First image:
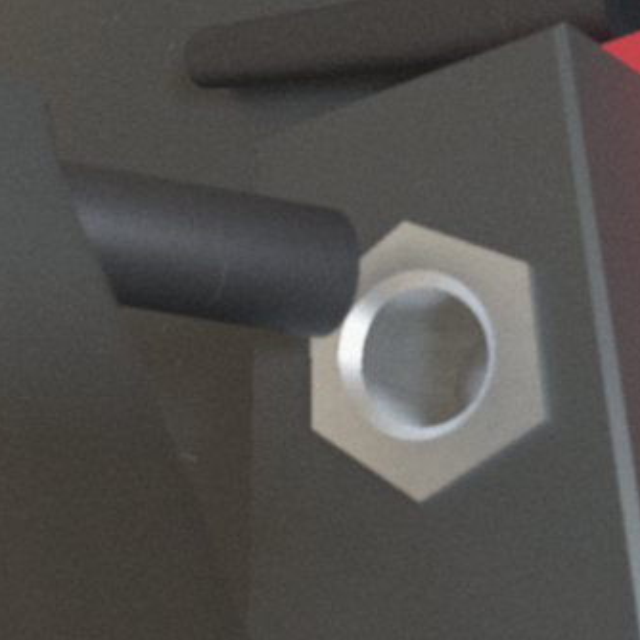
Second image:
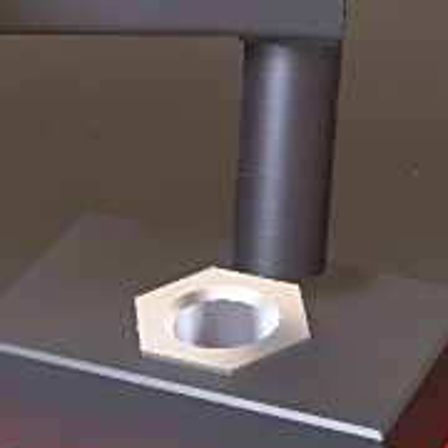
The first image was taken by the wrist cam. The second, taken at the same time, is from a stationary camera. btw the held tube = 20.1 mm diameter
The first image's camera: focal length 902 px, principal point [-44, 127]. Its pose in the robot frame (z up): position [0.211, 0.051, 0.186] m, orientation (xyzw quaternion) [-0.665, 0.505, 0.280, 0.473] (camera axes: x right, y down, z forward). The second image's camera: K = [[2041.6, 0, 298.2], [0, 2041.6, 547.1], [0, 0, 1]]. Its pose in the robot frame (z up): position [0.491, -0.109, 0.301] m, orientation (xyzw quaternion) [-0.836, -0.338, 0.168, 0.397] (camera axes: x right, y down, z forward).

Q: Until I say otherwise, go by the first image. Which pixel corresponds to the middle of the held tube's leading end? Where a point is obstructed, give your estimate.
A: [321, 272]
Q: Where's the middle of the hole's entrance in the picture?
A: [411, 352]
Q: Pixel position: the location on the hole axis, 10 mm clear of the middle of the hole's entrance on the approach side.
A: [365, 334]
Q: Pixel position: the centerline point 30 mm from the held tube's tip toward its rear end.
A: [136, 239]
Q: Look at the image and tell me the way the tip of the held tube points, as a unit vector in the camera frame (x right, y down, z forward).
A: [0.98, 0.18, 0.12]
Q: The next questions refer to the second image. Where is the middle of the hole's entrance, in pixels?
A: [221, 316]
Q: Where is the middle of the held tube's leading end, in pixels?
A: [277, 267]
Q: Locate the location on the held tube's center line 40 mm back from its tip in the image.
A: [291, 76]
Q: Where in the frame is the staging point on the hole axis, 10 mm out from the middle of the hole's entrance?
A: [219, 276]
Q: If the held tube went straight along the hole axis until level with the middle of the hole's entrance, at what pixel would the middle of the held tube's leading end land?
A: [278, 310]
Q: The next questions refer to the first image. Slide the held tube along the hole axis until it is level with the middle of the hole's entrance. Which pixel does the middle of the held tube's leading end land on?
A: [368, 291]
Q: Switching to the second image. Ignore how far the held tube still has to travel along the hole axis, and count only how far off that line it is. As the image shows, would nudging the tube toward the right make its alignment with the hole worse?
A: Yes
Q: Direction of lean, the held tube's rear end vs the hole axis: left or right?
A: Right
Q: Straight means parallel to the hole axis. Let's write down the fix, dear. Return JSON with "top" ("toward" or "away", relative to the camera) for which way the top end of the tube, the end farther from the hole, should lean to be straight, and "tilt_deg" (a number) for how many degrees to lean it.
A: {"top": "toward", "tilt_deg": 19}
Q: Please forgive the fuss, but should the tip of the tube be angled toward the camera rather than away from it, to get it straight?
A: No
